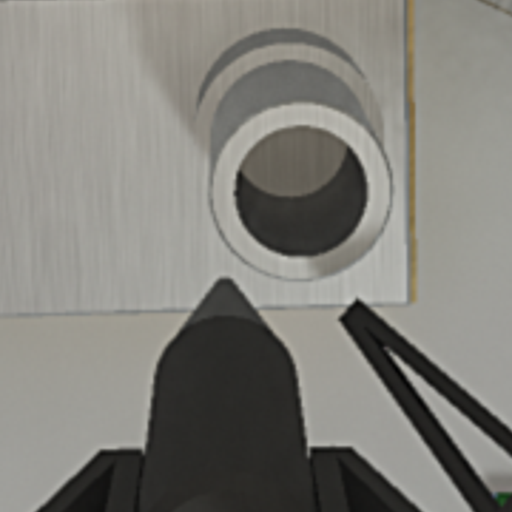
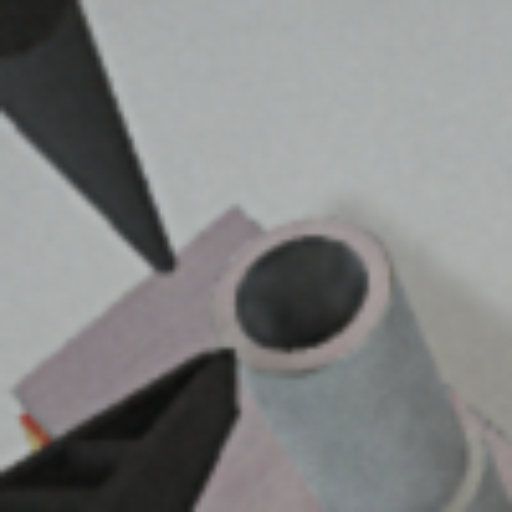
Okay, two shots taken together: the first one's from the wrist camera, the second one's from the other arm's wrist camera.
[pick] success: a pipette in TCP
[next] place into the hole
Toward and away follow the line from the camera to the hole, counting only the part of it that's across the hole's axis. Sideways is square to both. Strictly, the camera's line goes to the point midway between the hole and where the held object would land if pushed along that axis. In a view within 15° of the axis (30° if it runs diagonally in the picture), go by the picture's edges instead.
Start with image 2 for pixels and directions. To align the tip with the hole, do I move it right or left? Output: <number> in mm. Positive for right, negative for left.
10.2
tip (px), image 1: [225, 288]
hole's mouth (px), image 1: [301, 192]
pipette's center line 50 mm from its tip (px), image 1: [226, 427]
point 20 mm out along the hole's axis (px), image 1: [309, 228]
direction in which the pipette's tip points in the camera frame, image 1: [-0.01, -0.21, 0.98]
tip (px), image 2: [165, 265]
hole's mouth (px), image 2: [301, 292]
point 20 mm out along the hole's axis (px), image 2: [239, 174]
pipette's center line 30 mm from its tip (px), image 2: [39, 66]
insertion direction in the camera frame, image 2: [0.15, 0.59, 0.80]
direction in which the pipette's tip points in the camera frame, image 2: [0.15, 0.59, 0.80]
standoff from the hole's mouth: 7.0 mm
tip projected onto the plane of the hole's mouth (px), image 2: [190, 303]
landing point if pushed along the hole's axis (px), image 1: [224, 273]
